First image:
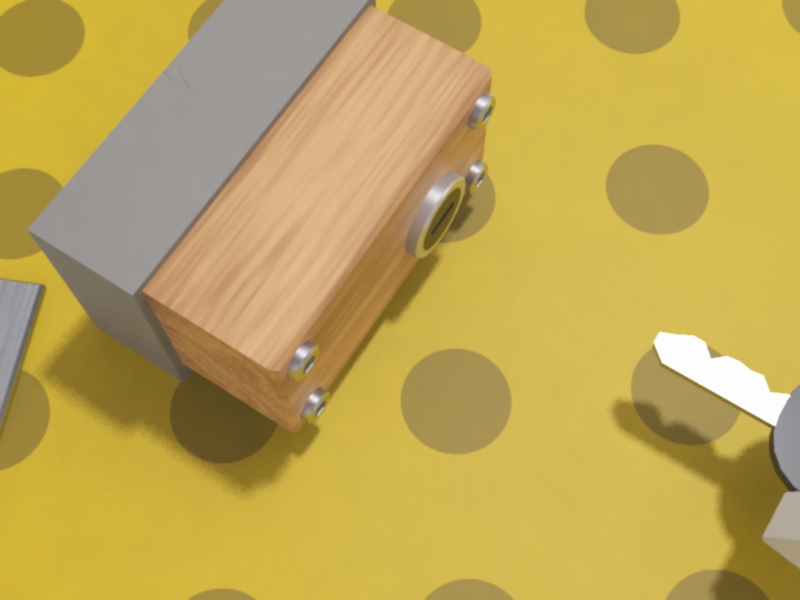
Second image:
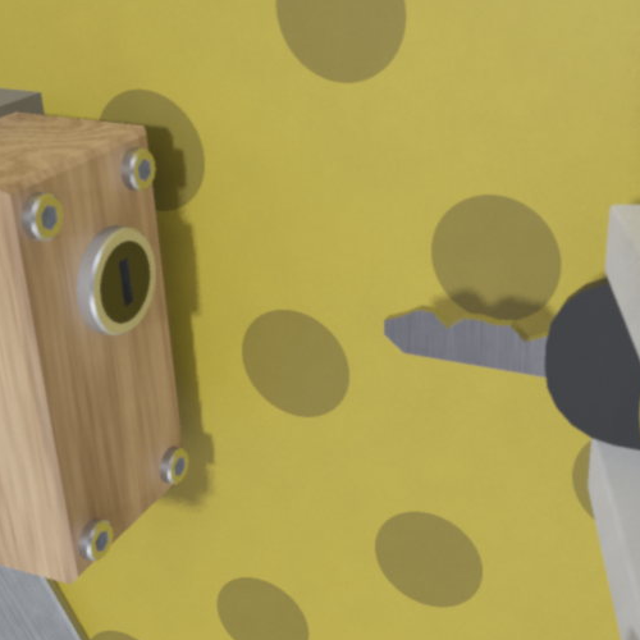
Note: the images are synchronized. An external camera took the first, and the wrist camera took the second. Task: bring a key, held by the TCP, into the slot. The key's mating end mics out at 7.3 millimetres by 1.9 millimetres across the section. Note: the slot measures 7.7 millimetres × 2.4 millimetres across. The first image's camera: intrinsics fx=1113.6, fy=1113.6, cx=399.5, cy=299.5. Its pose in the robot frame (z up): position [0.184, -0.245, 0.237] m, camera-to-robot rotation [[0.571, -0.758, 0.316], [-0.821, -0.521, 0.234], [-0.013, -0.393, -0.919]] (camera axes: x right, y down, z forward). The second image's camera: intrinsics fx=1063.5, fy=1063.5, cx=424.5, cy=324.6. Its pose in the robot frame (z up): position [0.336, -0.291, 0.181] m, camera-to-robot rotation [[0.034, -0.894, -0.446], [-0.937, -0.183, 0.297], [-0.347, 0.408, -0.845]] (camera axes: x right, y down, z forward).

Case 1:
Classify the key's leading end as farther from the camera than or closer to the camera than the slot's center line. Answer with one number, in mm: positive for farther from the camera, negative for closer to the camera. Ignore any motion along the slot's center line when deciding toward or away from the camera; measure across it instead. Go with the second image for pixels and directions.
0
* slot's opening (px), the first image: (442, 219)
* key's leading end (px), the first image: (655, 339)
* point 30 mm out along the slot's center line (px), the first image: (583, 298)
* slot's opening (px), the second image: (125, 282)
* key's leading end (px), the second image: (386, 324)
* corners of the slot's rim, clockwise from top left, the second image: (118, 262), (127, 256), (133, 301), (124, 307)
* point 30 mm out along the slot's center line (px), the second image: (295, 309)
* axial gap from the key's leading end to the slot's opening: 45 mm
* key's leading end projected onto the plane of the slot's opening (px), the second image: (125, 282)
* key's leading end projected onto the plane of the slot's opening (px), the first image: (442, 219)
